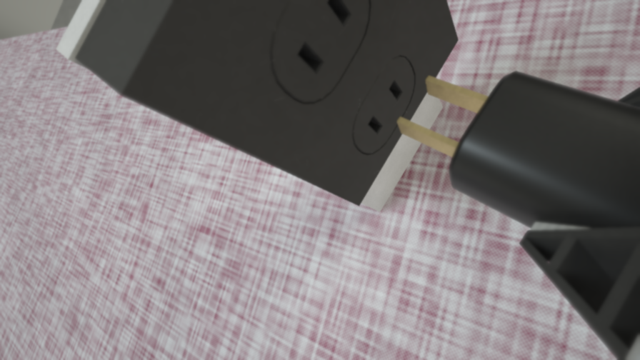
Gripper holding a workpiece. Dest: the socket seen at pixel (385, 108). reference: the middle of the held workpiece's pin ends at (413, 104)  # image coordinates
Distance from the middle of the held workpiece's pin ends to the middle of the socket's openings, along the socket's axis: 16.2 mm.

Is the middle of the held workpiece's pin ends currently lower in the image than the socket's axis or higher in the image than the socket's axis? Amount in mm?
higher, 3.6 mm
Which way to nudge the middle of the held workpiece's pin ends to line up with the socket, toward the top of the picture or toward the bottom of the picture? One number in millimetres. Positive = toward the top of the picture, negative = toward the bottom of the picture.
-3.6
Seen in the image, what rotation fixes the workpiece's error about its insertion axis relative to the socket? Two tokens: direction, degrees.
anticlockwise 8
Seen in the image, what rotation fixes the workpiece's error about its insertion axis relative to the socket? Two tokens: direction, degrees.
anticlockwise 8
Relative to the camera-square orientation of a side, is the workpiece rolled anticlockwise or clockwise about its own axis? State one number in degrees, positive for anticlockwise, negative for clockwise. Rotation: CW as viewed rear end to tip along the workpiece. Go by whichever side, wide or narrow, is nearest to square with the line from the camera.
-25
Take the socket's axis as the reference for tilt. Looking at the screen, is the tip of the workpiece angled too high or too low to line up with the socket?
Too high
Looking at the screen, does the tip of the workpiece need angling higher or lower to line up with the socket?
Lower
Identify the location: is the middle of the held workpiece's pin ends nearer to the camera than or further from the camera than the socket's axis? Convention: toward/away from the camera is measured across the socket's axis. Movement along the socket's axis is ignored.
nearer
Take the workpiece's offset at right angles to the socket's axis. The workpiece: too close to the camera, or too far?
Too close
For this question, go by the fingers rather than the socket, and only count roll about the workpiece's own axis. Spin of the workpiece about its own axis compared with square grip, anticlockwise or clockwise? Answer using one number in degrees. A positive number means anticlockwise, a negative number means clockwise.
+10
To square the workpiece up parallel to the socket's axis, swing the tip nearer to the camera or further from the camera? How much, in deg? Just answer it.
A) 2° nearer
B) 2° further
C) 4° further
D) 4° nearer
C
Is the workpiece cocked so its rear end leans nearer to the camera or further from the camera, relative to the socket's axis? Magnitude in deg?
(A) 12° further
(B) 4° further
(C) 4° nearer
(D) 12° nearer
B
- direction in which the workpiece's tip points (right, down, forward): [-0.73, -0.47, 0.50]
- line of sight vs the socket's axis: 60°
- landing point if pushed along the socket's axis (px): (364, 86)
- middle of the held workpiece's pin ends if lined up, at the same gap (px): (430, 125)
